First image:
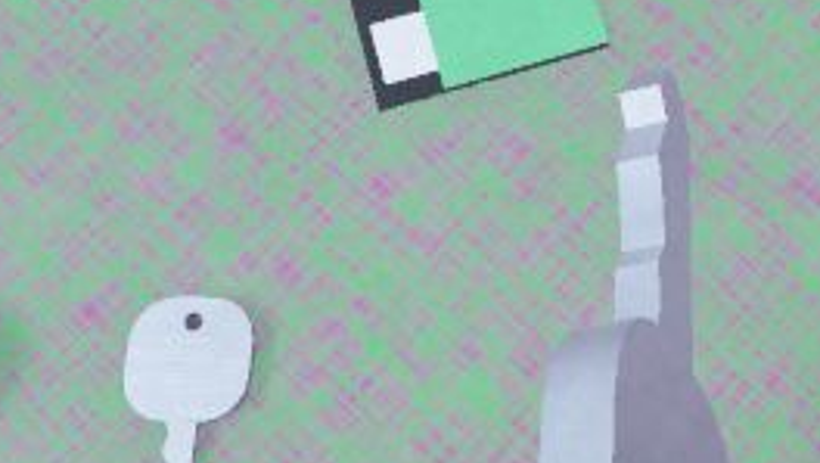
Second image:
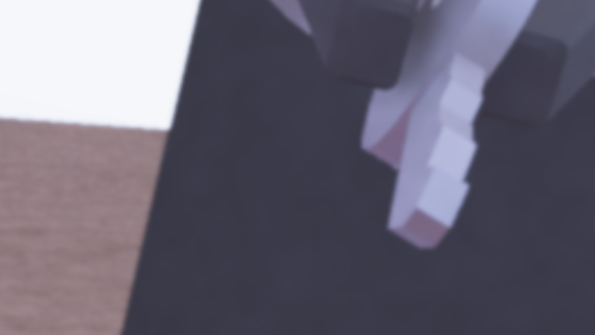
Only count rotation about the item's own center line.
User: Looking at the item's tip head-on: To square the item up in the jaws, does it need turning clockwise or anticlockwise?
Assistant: Anticlockwise
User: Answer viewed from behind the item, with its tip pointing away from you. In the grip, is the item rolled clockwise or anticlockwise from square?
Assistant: Anticlockwise
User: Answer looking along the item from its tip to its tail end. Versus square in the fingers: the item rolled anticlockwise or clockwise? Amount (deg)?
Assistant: Clockwise, 19°
